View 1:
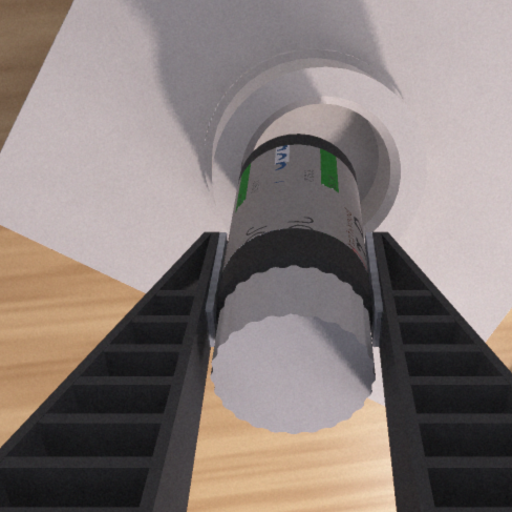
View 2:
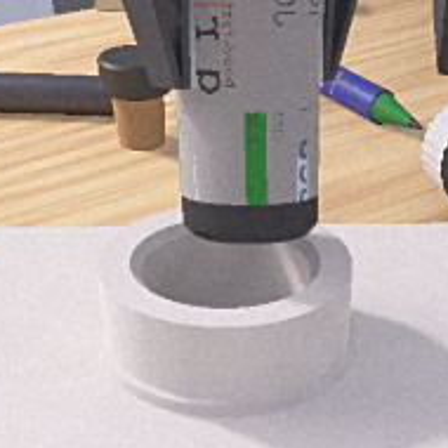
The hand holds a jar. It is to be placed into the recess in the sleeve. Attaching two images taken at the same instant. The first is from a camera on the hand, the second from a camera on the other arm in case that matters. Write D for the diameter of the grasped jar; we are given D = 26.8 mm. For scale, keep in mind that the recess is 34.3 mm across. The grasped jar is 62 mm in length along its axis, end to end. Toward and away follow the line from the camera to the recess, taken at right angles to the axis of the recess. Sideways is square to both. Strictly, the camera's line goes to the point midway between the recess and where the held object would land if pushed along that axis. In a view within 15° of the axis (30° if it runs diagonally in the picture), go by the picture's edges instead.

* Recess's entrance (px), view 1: (321,178)
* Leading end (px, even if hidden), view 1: (298,184)
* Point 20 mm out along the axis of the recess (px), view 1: (335,205)
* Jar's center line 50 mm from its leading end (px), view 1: (294,327)
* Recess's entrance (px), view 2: (225,259)
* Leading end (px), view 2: (250,231)
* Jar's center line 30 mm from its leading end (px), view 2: (246,61)
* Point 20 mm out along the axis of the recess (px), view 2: (222,158)
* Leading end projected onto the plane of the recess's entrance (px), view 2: (251,252)
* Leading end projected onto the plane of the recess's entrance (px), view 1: (295,178)

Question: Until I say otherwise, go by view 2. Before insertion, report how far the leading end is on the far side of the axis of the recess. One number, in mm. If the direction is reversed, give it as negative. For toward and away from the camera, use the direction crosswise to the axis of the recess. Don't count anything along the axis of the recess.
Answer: 3.2

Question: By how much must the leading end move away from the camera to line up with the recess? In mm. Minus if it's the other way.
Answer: -3.2

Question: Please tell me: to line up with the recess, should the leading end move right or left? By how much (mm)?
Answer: Left, 5.2 mm

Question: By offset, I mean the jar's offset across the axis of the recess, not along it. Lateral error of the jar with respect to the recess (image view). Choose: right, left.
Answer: Right

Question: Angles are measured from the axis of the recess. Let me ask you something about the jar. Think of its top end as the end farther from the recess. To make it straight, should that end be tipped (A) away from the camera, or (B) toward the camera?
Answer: B

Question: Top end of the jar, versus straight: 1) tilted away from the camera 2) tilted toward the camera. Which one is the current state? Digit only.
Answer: 1
